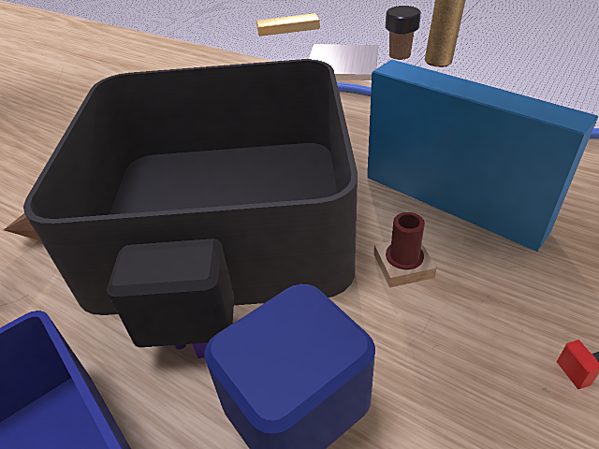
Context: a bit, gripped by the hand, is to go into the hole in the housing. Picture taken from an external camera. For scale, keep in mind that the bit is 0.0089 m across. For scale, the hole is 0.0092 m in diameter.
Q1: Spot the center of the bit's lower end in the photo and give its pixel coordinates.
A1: [437, 63]
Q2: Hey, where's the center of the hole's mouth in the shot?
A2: [409, 221]
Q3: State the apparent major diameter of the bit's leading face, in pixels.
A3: 22 px
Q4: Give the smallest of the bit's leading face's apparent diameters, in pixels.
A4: 6 px
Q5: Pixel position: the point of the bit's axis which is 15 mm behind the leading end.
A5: [447, 15]
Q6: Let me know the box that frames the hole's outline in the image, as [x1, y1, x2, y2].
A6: [398, 214, 419, 228]
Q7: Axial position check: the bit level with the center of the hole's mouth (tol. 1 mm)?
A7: no
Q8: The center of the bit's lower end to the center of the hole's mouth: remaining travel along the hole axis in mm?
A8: 72.0 mm
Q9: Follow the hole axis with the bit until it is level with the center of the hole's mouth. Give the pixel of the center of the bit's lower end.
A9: [414, 224]
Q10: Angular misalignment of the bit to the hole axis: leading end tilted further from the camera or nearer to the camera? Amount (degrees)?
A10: nearer, 7.6 degrees
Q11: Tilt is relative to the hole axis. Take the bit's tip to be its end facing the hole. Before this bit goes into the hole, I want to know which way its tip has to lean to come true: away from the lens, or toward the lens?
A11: Away from the lens
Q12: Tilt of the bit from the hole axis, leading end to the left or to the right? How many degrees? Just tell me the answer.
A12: left, 3.3 degrees
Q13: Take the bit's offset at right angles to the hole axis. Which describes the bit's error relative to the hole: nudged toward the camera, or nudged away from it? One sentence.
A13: It's nudged toward the camera.
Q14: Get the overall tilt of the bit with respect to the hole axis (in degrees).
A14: 8.3 degrees
